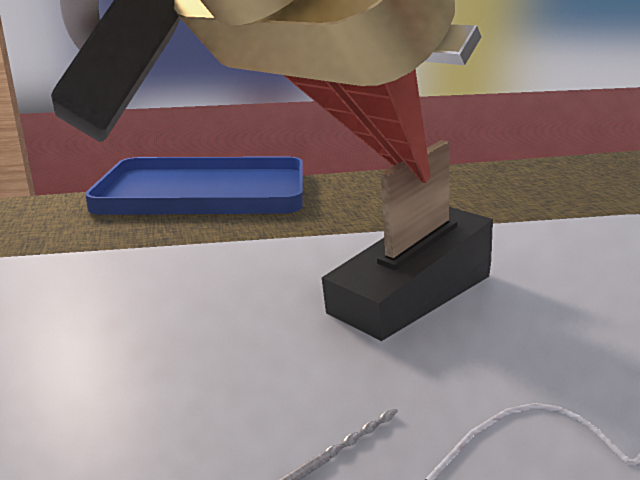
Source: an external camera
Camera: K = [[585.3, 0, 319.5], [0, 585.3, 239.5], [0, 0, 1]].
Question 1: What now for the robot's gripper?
It's lined up and straight, so push it straight in.

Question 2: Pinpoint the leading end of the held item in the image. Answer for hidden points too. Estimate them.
(418, 236)

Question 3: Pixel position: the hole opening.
(418, 238)

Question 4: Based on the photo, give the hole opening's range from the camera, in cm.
32.3 cm

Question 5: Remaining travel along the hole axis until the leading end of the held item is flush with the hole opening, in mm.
1 mm

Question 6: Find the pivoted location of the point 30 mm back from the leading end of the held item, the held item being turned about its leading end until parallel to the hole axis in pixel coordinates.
(417, 186)

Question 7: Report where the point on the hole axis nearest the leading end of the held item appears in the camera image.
(418, 236)

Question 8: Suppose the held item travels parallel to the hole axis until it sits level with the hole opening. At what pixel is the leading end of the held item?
(418, 238)
